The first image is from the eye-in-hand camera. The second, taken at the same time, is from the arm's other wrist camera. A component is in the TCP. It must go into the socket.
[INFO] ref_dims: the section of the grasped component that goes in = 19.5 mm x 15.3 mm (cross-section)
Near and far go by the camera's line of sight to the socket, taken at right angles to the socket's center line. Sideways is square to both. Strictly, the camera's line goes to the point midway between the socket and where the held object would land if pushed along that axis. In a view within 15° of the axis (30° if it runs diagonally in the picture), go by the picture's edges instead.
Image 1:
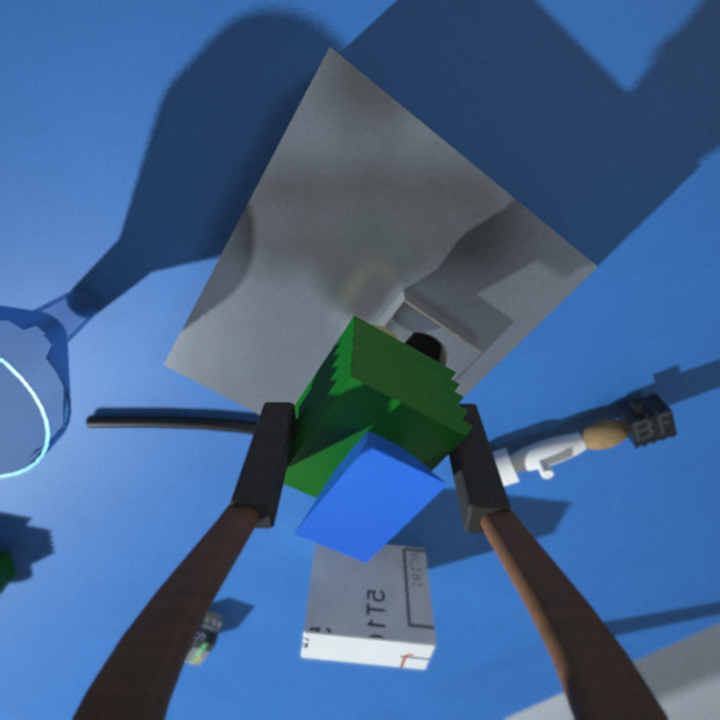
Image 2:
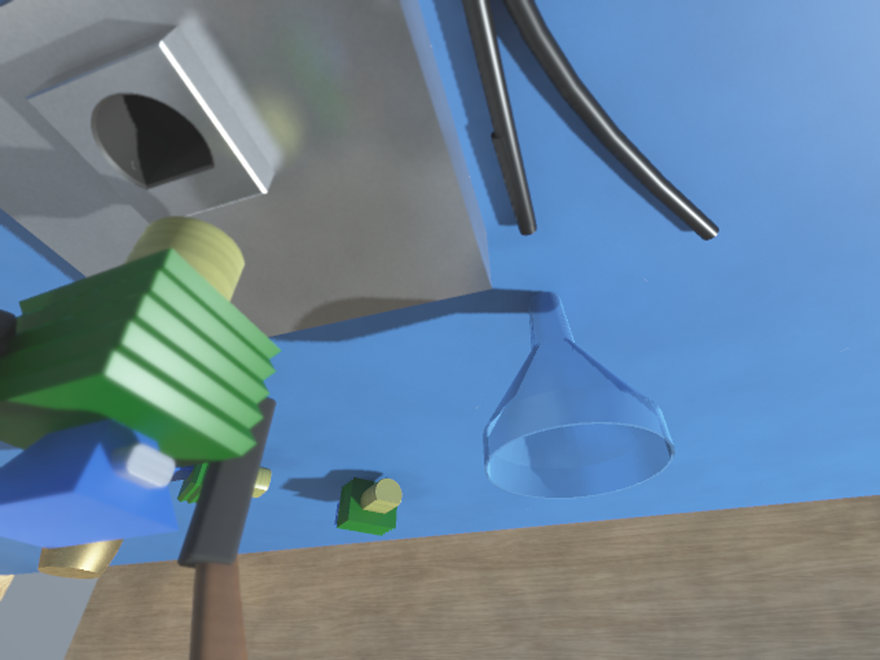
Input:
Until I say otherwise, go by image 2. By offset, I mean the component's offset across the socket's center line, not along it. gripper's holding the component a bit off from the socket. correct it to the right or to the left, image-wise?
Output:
to the left
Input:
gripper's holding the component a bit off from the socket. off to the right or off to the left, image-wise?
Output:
to the right
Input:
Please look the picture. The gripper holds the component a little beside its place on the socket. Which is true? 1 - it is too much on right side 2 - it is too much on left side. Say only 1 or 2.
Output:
1
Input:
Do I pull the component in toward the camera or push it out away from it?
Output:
Pull it in toward the camera, 8 mm.
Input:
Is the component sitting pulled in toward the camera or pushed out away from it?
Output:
Pushed out away from the camera, 8 mm.
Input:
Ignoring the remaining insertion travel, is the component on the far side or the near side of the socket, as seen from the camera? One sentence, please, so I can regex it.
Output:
It is on the far side.
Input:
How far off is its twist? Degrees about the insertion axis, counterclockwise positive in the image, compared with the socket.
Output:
+3
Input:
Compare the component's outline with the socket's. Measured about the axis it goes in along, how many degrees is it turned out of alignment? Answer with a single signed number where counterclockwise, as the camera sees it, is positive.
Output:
+3 degrees
